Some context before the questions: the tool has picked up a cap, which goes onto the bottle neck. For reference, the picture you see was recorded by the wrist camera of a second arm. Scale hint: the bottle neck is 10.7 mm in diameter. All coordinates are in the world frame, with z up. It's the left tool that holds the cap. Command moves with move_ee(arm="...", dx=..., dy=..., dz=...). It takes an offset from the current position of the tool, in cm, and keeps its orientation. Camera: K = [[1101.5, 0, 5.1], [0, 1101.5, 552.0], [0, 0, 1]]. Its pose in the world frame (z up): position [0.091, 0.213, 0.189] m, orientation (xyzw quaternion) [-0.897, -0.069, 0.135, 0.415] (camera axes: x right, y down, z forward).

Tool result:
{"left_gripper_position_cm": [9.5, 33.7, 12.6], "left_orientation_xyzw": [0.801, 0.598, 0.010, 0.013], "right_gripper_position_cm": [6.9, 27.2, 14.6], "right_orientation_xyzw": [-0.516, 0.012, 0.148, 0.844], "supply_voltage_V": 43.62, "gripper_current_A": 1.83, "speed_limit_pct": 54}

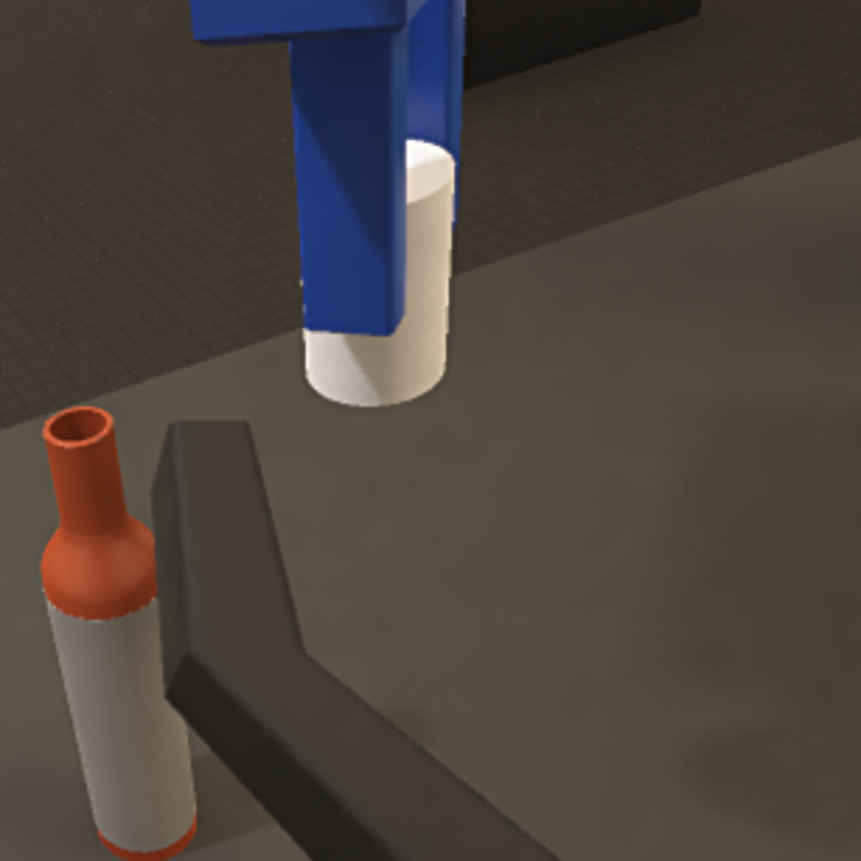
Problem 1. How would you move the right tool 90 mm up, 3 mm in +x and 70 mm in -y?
move_ee(arm="right", dx=0.3, dy=-7.0, dz=9.0)
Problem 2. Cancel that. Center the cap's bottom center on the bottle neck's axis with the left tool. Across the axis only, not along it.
move_ee(arm="left", dx=-4.2, dy=1.1, dz=0.0)
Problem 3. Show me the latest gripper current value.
1.83 A
